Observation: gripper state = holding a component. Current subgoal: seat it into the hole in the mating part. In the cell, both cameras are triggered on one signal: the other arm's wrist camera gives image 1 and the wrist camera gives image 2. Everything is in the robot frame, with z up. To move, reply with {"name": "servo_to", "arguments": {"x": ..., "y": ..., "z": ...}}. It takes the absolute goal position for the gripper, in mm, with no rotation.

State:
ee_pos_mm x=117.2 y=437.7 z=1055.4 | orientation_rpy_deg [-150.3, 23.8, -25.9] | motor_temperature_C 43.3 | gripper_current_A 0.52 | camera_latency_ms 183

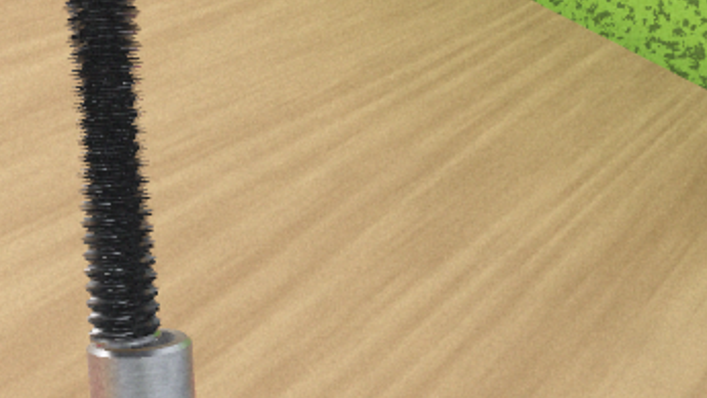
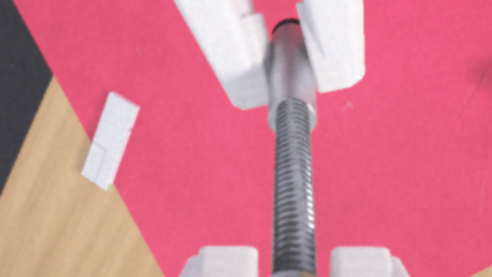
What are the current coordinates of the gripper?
x=117.2 y=437.7 z=1055.4
